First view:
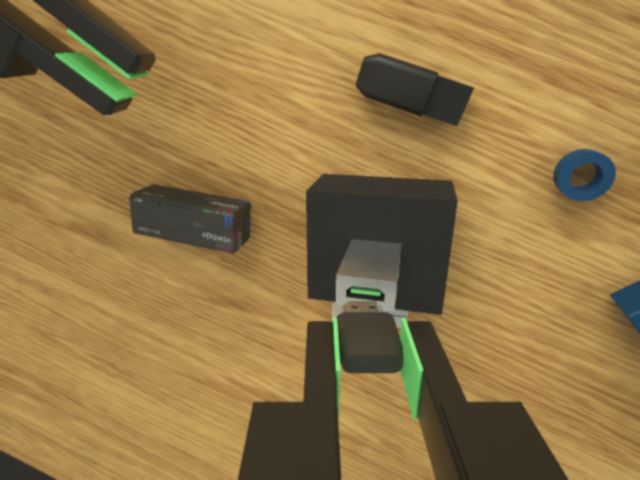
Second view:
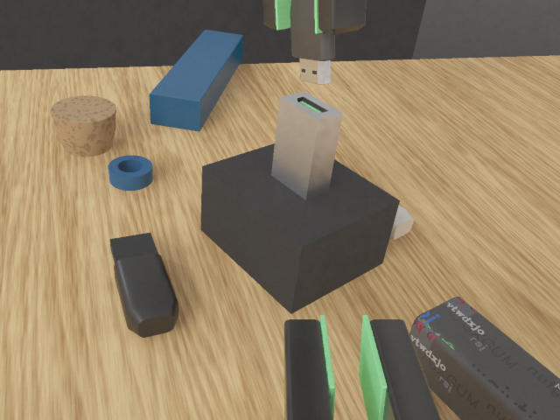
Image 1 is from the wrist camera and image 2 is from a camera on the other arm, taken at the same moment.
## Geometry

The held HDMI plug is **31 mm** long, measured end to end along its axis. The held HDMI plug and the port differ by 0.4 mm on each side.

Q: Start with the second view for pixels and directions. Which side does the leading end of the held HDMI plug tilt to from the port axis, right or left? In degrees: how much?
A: Right, 10°

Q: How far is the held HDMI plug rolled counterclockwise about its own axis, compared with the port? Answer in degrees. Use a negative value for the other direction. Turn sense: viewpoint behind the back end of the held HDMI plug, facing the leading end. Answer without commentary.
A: 0

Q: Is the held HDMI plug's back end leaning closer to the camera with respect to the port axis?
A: No

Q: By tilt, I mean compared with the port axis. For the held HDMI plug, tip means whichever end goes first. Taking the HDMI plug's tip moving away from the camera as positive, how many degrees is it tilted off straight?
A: -9°
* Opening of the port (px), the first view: (365, 293)
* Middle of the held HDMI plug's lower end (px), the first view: (361, 306)
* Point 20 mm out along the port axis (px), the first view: (357, 323)
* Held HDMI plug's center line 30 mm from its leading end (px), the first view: (372, 362)
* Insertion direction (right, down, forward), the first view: [0.23, -0.37, 0.90]
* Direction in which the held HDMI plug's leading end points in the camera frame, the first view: [0.00, -0.38, 0.92]
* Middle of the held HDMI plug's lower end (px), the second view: (313, 81)
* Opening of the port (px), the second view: (310, 104)
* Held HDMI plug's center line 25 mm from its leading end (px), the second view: (311, 12)
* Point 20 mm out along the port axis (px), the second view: (317, 55)
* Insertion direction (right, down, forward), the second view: [-0.10, 0.81, 0.57]
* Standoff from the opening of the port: 9.7 mm
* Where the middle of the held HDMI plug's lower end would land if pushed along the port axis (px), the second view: (310, 105)
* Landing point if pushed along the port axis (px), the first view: (365, 292)
